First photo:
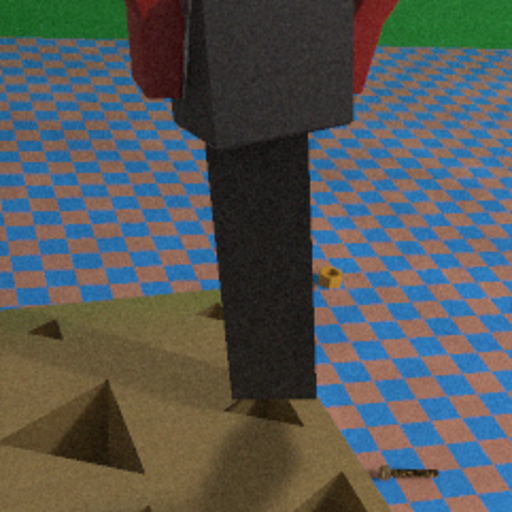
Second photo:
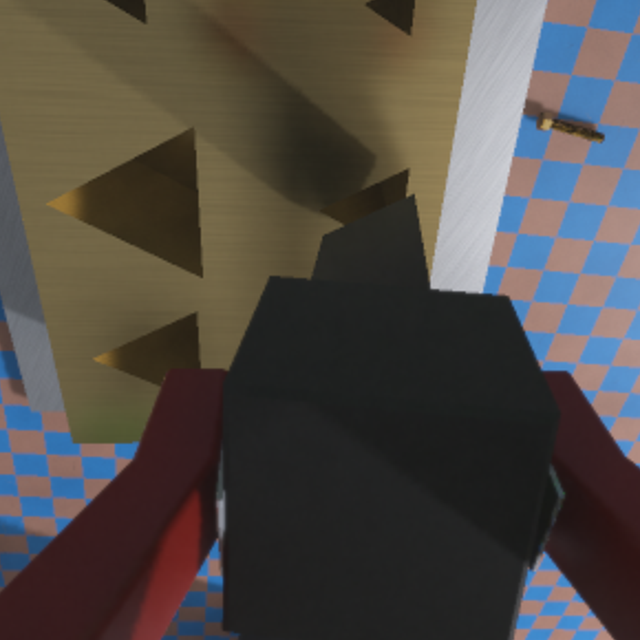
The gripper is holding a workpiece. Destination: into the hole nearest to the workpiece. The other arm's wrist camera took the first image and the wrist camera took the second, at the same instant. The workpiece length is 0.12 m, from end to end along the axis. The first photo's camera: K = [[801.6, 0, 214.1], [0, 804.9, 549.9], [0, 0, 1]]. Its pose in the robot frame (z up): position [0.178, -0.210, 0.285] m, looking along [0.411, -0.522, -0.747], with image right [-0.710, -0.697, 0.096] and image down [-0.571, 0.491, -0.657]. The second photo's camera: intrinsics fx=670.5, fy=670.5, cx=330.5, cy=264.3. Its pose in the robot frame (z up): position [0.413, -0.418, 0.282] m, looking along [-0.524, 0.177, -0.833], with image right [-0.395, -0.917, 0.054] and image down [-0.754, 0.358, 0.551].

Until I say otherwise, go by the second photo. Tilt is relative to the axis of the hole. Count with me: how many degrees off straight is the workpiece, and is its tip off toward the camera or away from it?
14 degrees, away from the camera.
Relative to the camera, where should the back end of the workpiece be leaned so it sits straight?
Away from the camera
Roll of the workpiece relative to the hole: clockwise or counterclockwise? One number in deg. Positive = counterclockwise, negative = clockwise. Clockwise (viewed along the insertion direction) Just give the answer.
0
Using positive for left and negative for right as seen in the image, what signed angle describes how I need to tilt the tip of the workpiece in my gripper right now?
4°
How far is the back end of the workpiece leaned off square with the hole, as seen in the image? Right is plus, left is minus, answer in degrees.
-4°
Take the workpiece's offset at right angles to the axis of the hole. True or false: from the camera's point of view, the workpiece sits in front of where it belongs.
False
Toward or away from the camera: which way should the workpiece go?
Toward the camera
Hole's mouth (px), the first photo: (267, 404)
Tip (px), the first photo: (277, 389)
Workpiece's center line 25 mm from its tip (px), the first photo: (272, 321)
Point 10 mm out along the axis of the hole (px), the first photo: (271, 381)
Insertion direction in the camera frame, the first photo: [-0.10, 0.66, 0.75]
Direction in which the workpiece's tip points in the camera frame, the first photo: [0.11, 0.77, 0.63]
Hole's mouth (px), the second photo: (375, 212)
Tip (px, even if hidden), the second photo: (380, 239)
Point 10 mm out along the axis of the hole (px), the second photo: (379, 228)
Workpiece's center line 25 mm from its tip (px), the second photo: (380, 269)
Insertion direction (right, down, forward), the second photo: [-0.05, -0.55, 0.83]
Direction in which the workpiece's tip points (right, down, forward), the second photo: [0.07, -0.35, 0.93]
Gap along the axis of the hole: 9.3 mm
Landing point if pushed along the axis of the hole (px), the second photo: (376, 223)
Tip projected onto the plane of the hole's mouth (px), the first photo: (273, 410)
